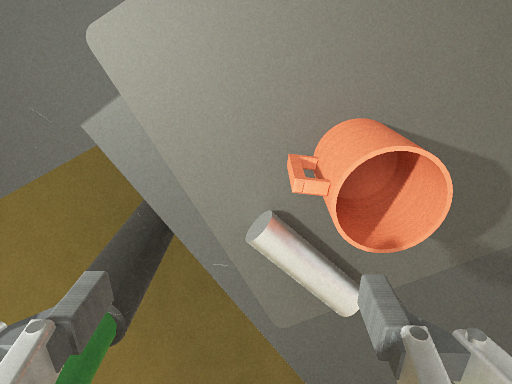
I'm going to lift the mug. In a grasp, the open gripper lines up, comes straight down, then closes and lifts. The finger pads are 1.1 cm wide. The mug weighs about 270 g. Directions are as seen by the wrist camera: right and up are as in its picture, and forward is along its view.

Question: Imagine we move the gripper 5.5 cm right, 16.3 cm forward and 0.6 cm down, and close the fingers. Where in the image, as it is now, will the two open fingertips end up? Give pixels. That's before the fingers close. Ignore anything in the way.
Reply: (259, 237) and (361, 238)

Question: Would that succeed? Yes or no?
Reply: No
